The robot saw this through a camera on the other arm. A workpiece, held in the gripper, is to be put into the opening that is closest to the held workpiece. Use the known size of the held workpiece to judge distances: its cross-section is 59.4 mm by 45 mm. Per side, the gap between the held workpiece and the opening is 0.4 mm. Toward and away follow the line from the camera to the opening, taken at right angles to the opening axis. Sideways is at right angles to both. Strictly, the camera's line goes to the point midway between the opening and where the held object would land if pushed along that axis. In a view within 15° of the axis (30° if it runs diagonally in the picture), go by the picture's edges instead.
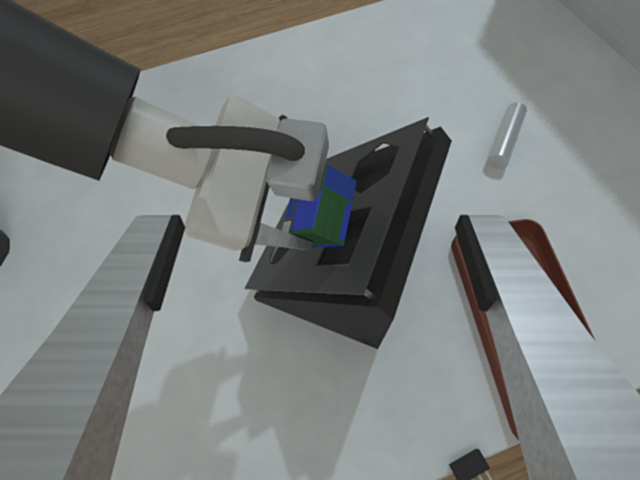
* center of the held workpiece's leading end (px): (333, 215)
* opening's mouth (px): (342, 235)
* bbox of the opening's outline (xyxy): [315, 205, 371, 265]
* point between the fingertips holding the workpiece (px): (319, 208)
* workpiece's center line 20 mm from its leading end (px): (316, 207)
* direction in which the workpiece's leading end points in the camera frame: [0.75, 0.31, 0.59]
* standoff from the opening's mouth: 18.6 mm
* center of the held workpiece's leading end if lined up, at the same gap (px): (329, 224)
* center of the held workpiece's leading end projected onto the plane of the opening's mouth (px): (346, 227)
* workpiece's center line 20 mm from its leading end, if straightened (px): (318, 202)
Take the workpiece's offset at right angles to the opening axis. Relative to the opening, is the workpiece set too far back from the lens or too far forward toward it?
Too far back from the lens, 4.5 mm.
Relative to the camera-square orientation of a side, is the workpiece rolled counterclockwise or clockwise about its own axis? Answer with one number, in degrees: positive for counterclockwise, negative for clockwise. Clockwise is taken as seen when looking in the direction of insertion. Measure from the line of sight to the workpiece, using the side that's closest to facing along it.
22.6
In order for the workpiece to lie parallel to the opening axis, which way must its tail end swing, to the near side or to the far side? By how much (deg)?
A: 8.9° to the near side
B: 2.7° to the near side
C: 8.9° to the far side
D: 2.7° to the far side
C
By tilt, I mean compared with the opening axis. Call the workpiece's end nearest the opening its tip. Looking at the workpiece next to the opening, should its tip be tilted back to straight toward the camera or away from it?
Its tip should be tilted back toward the camera.
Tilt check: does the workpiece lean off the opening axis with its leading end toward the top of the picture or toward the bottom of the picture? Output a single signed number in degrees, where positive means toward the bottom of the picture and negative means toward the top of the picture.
-11.6
